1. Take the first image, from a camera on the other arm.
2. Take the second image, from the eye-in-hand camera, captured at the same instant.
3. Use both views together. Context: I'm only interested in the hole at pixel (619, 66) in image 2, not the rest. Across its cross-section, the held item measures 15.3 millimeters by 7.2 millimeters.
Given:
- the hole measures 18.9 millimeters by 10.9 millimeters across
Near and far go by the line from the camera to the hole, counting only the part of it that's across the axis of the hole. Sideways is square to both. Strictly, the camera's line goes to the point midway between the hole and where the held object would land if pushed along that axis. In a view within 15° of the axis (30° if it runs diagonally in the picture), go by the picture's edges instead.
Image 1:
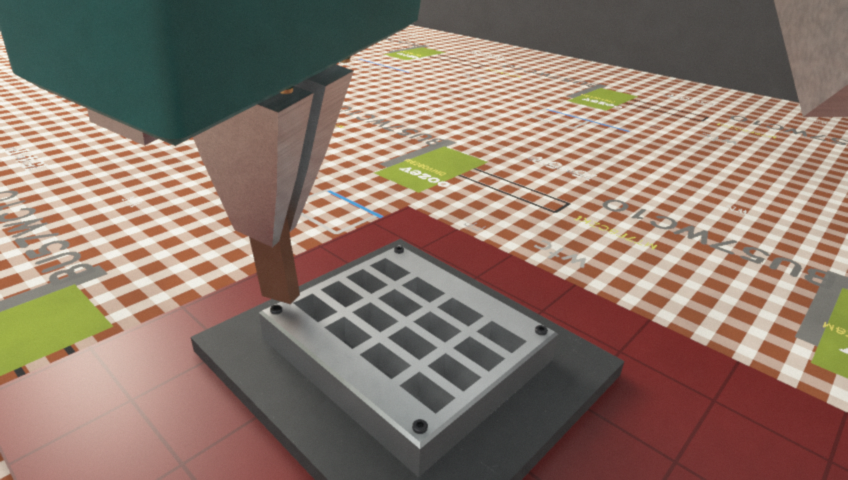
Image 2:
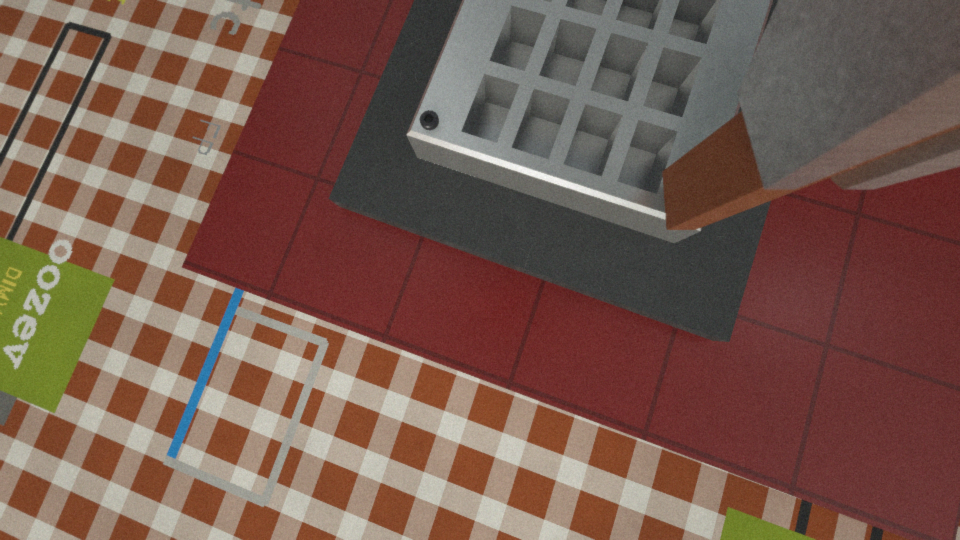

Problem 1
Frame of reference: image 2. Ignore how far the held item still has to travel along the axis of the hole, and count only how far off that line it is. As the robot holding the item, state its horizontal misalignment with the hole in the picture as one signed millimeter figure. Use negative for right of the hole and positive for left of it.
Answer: -33.9 mm
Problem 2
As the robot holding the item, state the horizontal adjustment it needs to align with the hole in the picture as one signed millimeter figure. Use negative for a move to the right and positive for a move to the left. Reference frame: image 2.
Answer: +33.9 mm
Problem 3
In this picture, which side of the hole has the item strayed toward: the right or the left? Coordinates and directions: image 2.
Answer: It has strayed toward the right.
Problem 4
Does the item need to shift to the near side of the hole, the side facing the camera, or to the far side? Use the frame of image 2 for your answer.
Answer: far
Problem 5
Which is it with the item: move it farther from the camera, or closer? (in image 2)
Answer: Move it farther from the camera, 25.9 mm.
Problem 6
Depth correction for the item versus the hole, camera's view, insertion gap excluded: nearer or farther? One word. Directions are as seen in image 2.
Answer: farther
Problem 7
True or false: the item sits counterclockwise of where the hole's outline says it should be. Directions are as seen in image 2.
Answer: True.
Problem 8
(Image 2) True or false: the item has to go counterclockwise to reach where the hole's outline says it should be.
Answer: False.
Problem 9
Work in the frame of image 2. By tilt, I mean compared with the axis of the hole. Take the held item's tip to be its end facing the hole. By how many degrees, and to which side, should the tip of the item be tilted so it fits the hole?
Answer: 4° to the right
